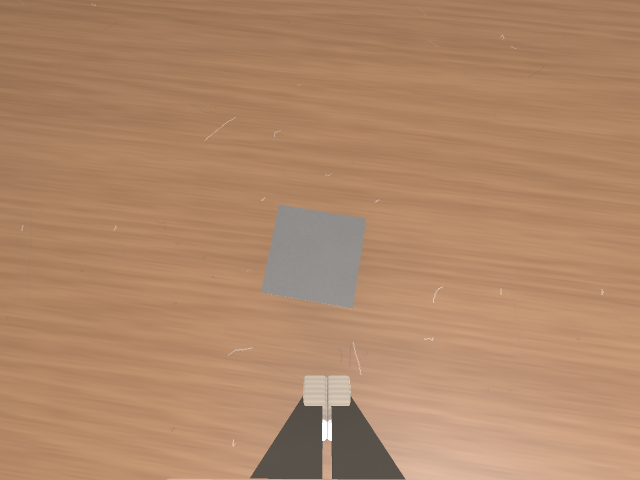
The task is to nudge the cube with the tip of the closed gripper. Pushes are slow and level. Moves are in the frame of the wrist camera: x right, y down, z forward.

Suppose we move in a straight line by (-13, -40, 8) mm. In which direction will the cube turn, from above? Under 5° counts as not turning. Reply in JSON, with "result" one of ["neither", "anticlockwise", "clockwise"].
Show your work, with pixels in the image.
The push goes from (326, 384) to (289, 264).
In the image, it goes mostly up.
The center of mass is at (315, 260).
The push's line passes left of the center of mass.
Pushing up, left of the center of mass, turns it clockwise.
Answer: {"result": "clockwise"}
